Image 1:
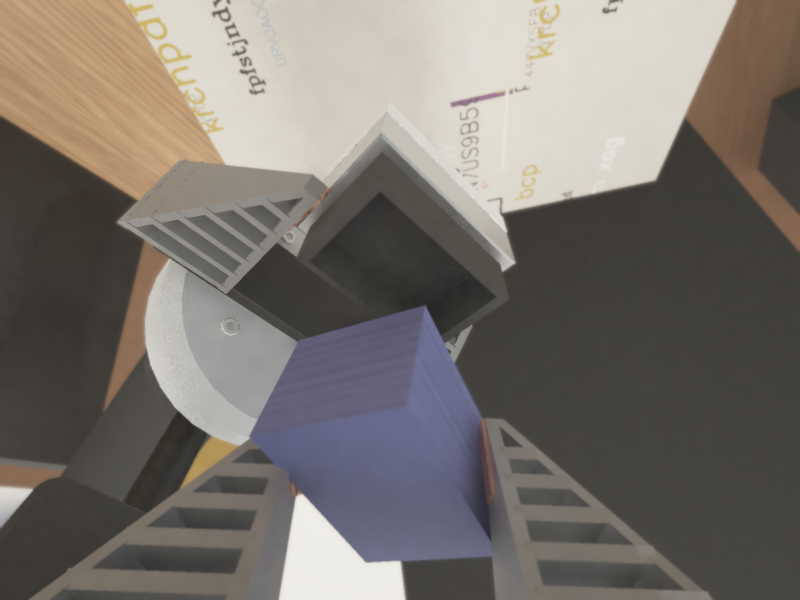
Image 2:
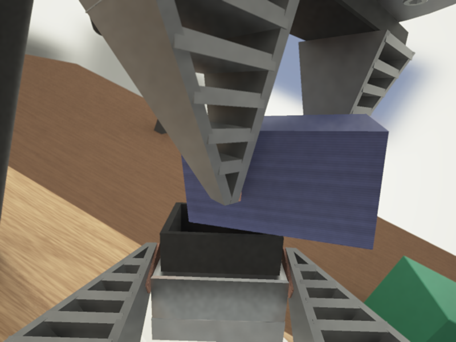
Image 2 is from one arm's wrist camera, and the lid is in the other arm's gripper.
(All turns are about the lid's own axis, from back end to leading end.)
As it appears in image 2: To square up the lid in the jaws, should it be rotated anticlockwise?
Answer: No
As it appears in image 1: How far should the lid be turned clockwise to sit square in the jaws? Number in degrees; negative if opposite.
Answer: 26.7
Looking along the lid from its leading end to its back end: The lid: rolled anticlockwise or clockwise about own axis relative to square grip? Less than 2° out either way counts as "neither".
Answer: Clockwise
